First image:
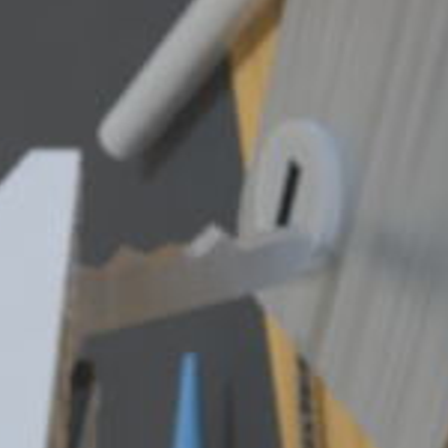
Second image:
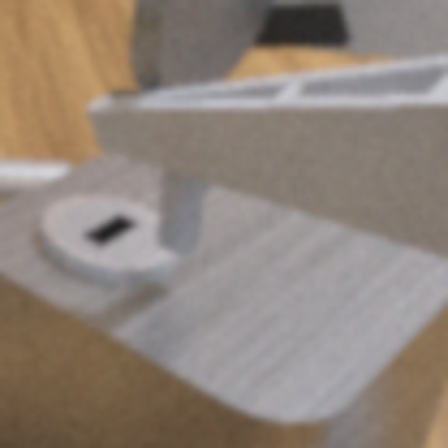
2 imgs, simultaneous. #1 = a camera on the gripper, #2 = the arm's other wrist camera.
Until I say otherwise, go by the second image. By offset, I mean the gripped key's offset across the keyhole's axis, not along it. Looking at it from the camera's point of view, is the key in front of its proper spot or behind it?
front
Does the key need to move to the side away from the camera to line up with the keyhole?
Yes
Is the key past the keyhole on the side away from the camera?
No
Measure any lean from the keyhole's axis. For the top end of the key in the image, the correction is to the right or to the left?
right
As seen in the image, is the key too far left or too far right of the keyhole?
Too far right
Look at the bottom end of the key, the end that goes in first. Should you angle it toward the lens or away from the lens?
toward
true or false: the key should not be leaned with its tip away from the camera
true
